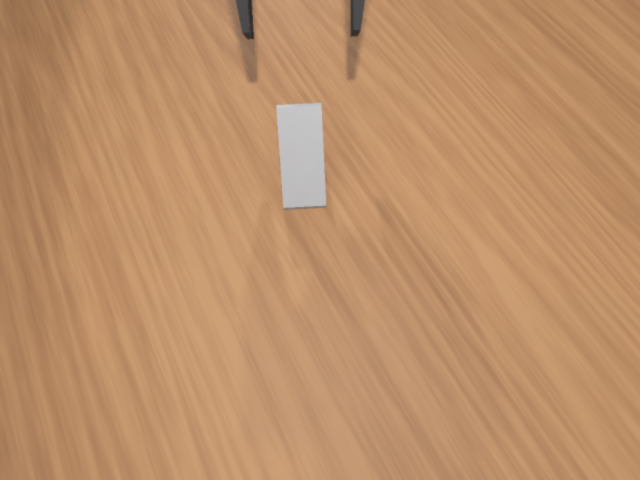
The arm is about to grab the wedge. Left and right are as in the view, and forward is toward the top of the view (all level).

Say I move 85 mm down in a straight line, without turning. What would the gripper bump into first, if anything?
The table
